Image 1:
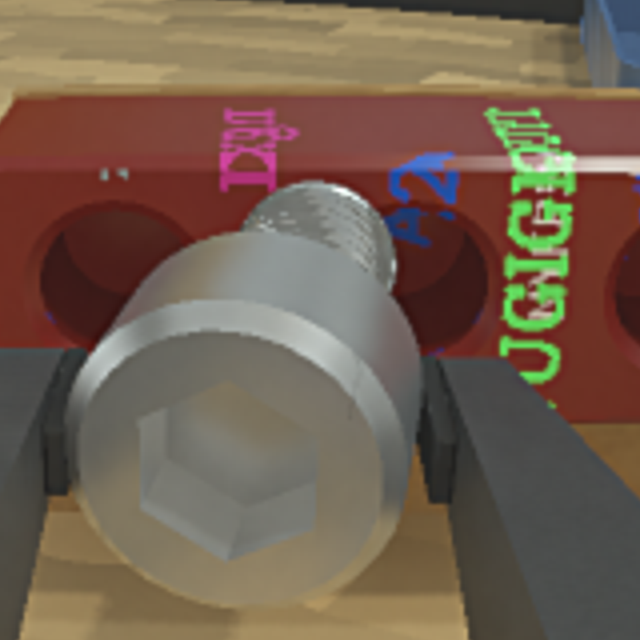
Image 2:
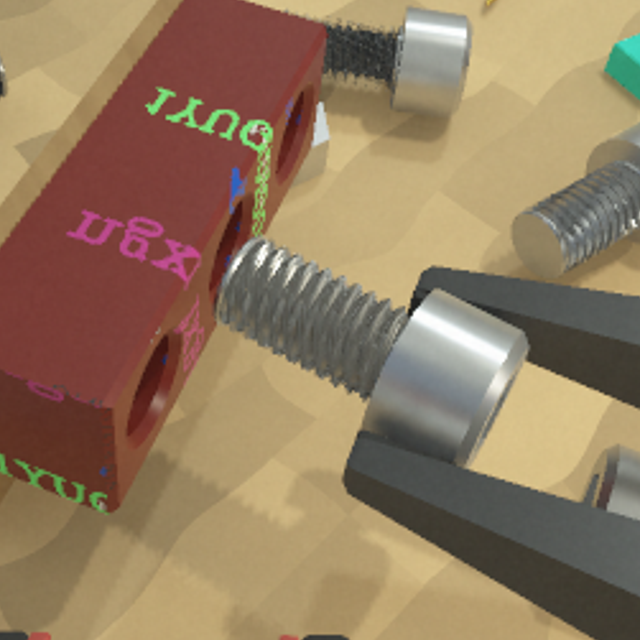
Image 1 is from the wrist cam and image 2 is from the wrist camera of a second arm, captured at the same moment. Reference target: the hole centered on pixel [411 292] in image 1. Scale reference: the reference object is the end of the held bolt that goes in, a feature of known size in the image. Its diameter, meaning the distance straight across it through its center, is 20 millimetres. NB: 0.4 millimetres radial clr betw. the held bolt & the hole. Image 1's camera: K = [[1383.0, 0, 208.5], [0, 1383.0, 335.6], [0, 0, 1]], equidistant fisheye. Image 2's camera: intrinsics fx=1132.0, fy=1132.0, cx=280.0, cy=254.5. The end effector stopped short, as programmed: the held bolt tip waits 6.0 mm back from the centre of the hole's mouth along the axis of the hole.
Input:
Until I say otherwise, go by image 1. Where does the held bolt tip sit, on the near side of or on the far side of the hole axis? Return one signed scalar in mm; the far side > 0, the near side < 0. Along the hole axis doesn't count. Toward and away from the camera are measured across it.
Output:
-9.5
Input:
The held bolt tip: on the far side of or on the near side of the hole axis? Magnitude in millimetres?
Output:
near side, 9.5 mm
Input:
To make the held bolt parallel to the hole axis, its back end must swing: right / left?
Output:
right
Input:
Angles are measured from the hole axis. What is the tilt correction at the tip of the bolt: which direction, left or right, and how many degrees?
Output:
Left, 10°
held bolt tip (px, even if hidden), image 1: [317, 256]
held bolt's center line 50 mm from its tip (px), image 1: [238, 446]
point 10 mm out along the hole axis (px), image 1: [419, 322]
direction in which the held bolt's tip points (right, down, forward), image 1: [0.21, -0.39, 0.90]
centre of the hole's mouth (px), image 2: [232, 248]
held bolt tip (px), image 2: [238, 278]
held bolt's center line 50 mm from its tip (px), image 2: [469, 398]
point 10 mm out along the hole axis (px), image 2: [277, 263]
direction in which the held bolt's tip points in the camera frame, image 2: [-0.86, -0.44, 0.28]
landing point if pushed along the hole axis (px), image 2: [209, 268]
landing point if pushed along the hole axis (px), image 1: [315, 239]
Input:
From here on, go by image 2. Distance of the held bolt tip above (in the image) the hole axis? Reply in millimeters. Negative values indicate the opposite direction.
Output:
-5.3
